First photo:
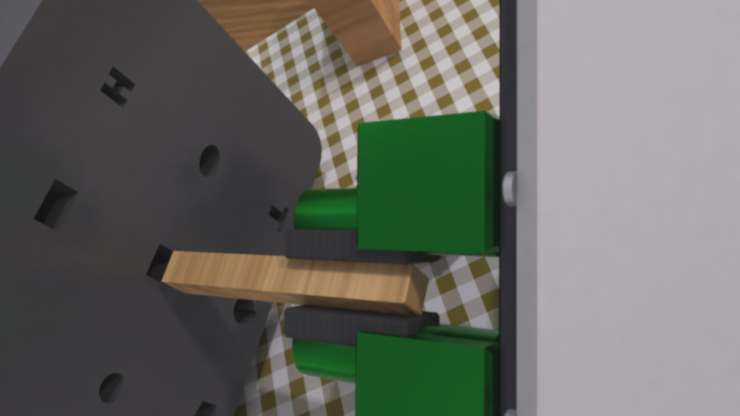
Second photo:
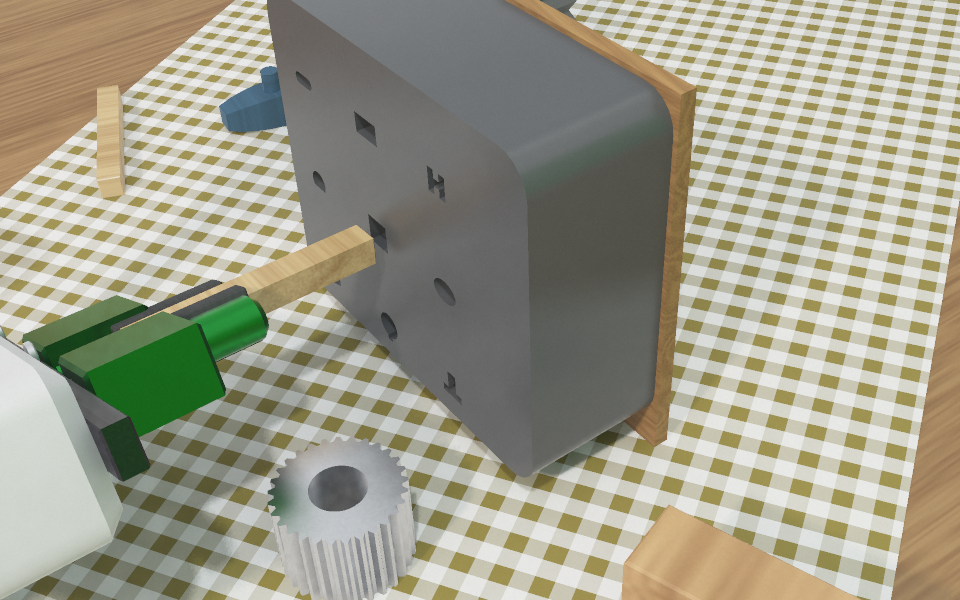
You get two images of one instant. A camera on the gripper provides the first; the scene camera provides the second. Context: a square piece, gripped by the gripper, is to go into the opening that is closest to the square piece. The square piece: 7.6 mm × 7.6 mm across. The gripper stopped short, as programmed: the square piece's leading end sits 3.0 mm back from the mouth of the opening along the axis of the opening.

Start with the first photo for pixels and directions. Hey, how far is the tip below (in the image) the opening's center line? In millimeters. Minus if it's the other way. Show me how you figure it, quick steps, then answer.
Tip at [178, 272], opening at [165, 265]
Gap along the axis ≈ 3.0 mm
Pushed straight in, it lands at [169, 271]
Its miss has a component of 5.0 px toward the bottom of the picture
Scale that way ≈ 4.26 px/mm
Offset = 5.0 / 4.26 = 1.2 mm
Answer: 1.2
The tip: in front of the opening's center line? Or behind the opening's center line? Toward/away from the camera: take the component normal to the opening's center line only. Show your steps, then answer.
The first photo: tip at [178, 272], opening at [165, 265]
The second photo: tip at [367, 243], opening at [378, 233]
Let g be the gap along the axis, d the offset away from the first photo's camera, and s the offset downward in the first photo
s ≈ 1.2 mm
In the first photo it looks 3.2 mm out along the axis: 0.64 g + 0.77 d = 3.2
In the second photo it looks 3.4 mm out along the axis: 0.92 g + 0.14 d + 0.35 s = 3.4
Solving: g = 3.0 mm, d = 1.7 mm
Answer: Behind
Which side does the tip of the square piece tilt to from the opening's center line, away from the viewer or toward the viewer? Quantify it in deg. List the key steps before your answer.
If it were straight, the square piece would be seen about 41° from end-on
It's seen about 41° from end-on
Its rear end leans 41 - 41 = 0°
Answer: 0 deg
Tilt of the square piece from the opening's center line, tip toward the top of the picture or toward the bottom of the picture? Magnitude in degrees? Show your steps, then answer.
Tip at [178, 272]
50 mm back along its center line: [355, 285]
If it were straight, that would be at [356, 292]
The difference has a component of 6.9 px toward the top of the picture
At about 5.28 px/mm, that's 6.9 / 5.28 = 1.3 mm
Its rear end leans asin(1.3 / 50) = 1° that way, so its tip points toward the bottom of the picture
Answer: 1 deg down
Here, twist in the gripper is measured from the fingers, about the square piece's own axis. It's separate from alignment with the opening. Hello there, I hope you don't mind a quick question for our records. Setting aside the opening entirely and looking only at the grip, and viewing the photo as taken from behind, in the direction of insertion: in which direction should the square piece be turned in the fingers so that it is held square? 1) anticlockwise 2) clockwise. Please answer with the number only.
1
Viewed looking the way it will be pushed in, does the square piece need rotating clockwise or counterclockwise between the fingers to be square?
counterclockwise
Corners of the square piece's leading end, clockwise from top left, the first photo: [172, 250], [195, 263], [183, 293], [160, 281]
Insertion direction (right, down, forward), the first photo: [-0.85, -0.02, 0.53]
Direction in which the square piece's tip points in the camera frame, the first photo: [-0.84, 0.01, 0.54]
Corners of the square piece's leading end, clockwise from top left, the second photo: [357, 224], [374, 237], [376, 262], [360, 248]
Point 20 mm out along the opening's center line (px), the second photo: [307, 265]
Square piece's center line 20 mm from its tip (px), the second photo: [297, 274]
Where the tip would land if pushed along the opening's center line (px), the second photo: [377, 238]
